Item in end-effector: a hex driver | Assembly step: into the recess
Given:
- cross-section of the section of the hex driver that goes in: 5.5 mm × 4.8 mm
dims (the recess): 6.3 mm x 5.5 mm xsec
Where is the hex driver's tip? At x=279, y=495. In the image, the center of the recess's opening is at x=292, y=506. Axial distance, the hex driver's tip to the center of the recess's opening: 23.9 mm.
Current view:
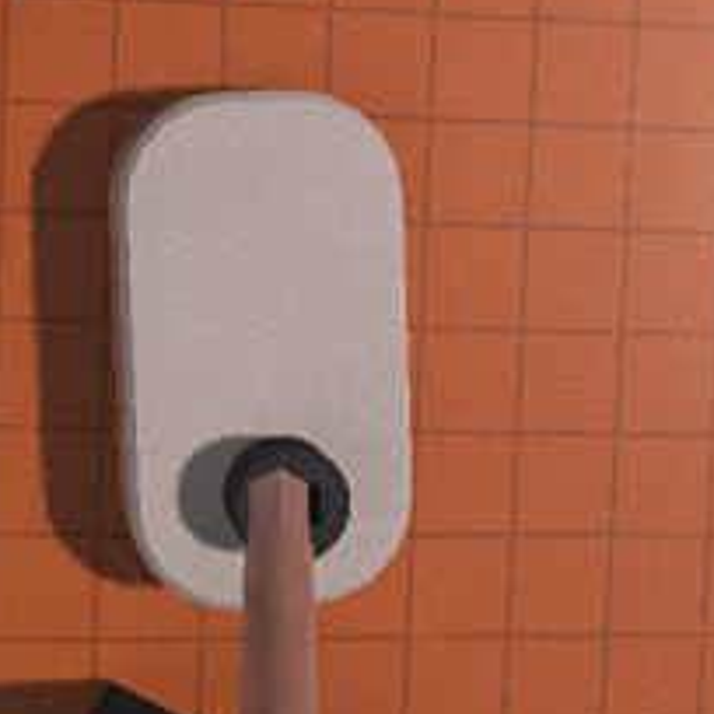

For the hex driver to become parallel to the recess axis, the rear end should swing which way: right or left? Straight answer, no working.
Right

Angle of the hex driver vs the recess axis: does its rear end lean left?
Yes

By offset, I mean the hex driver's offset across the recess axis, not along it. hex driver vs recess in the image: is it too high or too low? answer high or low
high

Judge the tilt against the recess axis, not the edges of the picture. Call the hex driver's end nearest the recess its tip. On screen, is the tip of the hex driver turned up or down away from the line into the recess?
up

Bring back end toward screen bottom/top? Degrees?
Toward screen top, 18°
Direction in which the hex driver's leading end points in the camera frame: [-0.06, -0.38, 0.92]
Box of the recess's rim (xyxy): [263, 475, 321, 537]

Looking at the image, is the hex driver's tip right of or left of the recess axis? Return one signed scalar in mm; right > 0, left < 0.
-4.8

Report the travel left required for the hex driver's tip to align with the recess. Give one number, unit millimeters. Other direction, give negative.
-4.8
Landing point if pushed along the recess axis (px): x=241, y=451
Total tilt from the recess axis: 20°
